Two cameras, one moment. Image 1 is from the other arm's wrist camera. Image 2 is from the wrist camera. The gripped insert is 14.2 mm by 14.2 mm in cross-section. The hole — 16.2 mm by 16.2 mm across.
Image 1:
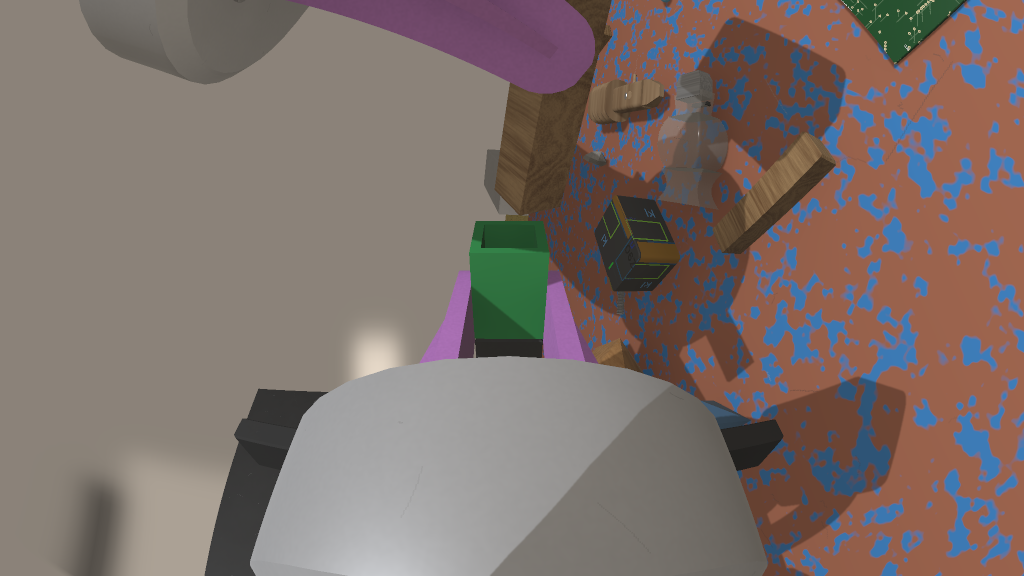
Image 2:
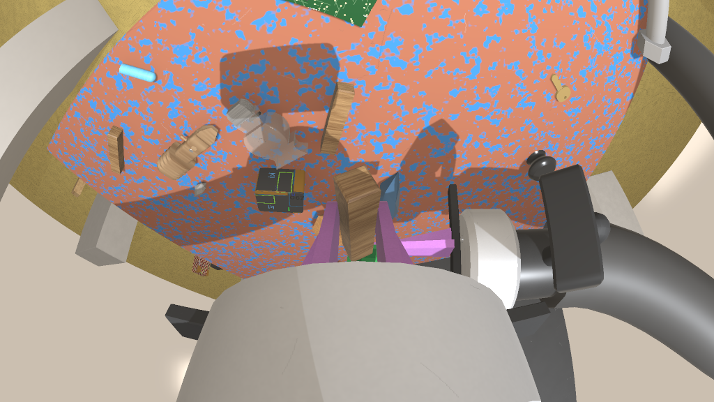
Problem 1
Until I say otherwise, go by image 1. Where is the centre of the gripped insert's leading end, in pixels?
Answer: (526,200)
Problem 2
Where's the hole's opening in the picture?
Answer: (509,235)
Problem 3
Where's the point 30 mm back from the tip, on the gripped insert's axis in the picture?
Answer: (545,104)
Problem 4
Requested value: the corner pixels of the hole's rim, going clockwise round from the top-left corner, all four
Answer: (484,224), (534,224), (537,247), (480,247)
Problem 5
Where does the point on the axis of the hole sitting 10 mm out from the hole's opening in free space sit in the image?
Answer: (509,204)
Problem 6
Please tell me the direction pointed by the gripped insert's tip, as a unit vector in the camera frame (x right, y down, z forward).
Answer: [-0.14, 0.69, 0.71]
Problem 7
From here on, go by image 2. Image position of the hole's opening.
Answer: (363,260)
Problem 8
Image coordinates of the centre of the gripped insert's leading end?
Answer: (357,249)
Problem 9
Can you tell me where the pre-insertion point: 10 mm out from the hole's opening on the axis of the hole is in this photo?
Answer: (360,257)
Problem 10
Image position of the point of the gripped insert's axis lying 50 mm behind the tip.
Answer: (356,209)
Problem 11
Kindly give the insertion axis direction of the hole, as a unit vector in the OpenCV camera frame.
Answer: [0.22, 0.41, 0.88]
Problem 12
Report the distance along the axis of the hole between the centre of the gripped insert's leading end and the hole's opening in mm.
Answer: 10 mm
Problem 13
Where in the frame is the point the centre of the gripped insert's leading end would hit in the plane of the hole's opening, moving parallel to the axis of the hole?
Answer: (360,252)
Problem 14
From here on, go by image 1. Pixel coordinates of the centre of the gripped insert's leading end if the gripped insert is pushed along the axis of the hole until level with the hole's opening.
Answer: (525,232)
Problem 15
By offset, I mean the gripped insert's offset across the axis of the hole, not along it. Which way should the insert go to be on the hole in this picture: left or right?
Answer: left
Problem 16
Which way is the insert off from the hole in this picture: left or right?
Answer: right
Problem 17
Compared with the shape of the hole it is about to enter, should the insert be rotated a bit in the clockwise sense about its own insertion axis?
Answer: Yes
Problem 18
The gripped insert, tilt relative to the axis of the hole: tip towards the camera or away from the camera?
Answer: away
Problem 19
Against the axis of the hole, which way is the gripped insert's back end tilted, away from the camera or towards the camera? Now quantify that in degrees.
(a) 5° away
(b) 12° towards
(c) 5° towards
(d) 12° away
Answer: b
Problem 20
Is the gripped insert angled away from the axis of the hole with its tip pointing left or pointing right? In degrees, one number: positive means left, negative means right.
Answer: 8
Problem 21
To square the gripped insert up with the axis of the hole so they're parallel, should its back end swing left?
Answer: yes
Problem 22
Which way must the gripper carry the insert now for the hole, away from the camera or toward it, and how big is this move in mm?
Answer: Toward the camera, 2 mm.
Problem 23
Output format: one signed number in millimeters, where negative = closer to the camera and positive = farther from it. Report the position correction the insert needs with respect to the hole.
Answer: -2
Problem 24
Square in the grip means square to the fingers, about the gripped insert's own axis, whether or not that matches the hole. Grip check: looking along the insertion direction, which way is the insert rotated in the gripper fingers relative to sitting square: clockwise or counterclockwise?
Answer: Counterclockwise
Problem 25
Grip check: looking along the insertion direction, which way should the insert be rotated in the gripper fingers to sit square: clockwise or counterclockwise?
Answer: Clockwise
